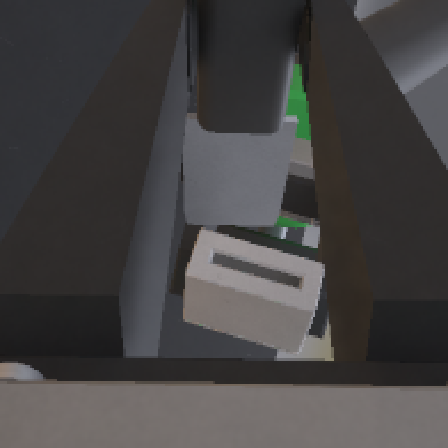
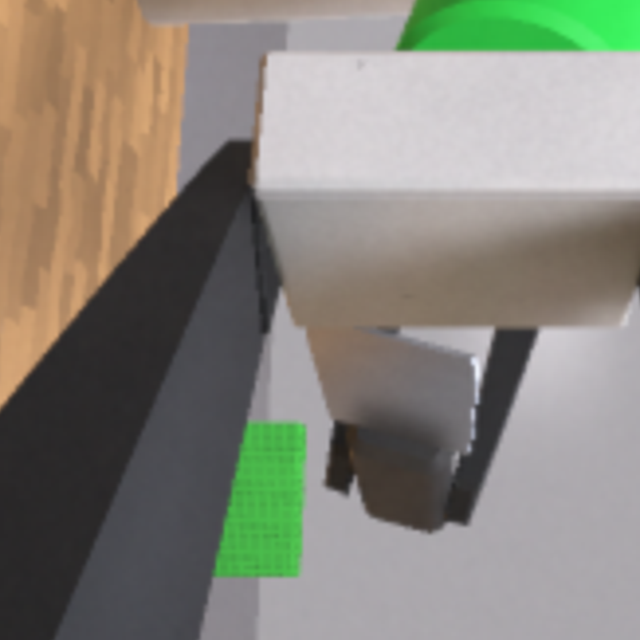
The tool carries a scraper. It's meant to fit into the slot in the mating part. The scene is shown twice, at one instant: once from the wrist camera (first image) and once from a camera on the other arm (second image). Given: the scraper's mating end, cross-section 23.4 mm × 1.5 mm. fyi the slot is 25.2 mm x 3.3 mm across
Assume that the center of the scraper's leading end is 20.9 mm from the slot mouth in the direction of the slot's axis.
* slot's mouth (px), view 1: (256, 268)
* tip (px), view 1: (230, 224)
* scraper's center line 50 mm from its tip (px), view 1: (240, 112)
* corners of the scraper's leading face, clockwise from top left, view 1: (188, 221), (272, 223), (272, 226), (188, 224)
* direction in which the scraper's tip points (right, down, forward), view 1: [-0.05, 0.65, 0.76]
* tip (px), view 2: (390, 335)
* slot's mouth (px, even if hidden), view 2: (459, 269)
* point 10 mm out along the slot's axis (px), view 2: (459, 305)
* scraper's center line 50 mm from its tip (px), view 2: (400, 435)
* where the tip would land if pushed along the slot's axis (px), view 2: (381, 265)
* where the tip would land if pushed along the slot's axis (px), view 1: (225, 261)
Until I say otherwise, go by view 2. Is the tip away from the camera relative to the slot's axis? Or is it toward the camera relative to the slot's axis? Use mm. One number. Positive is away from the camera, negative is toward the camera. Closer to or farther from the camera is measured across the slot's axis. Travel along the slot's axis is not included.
1
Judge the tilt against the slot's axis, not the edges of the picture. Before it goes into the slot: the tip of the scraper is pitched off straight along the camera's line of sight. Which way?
Toward the lens
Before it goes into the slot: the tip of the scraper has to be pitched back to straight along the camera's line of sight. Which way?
Away from the lens
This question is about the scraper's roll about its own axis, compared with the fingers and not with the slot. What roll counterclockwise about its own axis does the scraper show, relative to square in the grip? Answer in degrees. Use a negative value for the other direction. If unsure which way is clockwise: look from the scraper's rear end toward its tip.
1
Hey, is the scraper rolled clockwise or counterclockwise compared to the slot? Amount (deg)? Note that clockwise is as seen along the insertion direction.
counterclockwise, 15°
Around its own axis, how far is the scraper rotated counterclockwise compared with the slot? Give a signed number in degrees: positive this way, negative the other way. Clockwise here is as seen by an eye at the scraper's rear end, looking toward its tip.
15
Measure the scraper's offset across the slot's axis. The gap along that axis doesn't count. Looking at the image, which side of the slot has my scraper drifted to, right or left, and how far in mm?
Left, 9 mm
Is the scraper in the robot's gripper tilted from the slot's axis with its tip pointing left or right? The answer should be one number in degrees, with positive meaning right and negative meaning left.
1
